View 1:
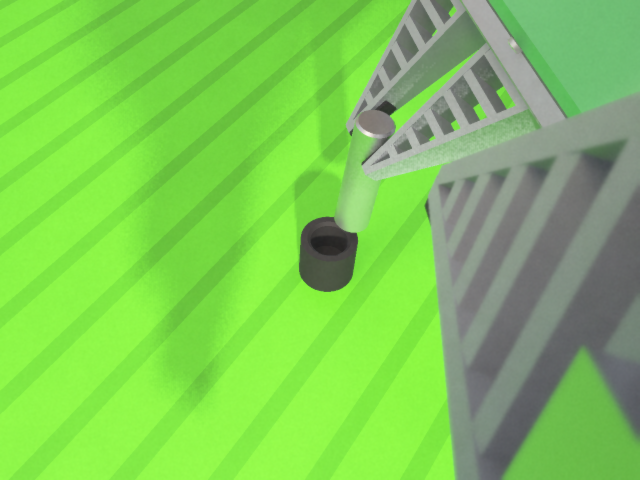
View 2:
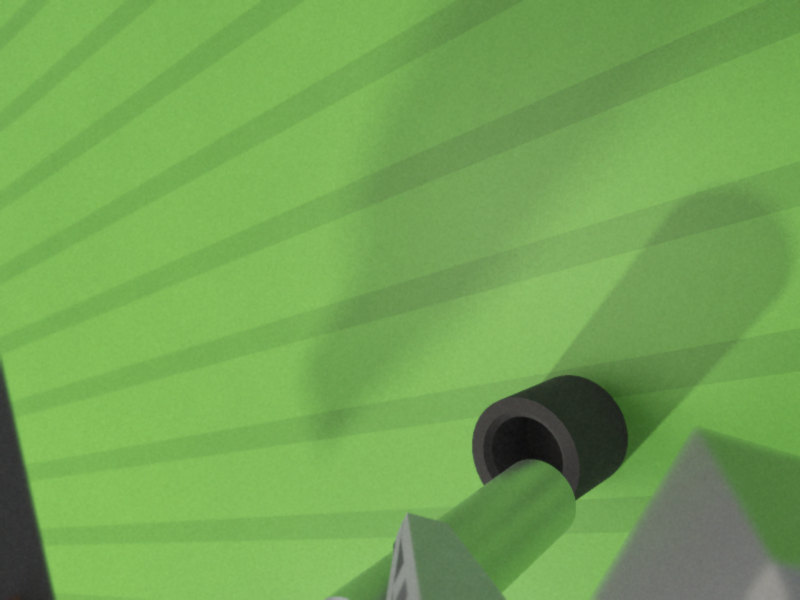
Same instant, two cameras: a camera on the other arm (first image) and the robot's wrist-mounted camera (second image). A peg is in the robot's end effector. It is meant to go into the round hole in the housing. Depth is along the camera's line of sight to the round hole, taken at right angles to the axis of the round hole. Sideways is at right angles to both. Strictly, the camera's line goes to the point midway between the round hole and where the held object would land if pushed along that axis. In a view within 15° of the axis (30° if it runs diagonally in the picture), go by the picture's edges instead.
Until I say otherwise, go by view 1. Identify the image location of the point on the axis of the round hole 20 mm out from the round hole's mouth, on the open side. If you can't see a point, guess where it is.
[333, 198]
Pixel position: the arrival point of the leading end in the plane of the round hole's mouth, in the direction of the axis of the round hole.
[349, 233]
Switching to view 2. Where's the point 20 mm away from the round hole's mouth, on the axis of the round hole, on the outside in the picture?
[448, 498]
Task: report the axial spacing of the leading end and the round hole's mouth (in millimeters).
6.9
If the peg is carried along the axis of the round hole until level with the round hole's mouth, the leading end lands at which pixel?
[562, 482]
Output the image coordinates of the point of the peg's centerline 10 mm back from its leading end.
[507, 524]
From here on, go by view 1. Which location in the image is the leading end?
[351, 220]
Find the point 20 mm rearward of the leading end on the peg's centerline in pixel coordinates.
[361, 178]
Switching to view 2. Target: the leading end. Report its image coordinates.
[540, 496]
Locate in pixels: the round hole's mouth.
[523, 458]
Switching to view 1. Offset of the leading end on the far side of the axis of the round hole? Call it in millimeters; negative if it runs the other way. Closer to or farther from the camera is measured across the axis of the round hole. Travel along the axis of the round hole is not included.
3.5
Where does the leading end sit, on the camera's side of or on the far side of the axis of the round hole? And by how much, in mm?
3.5 mm to the far side
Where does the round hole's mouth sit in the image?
[329, 238]
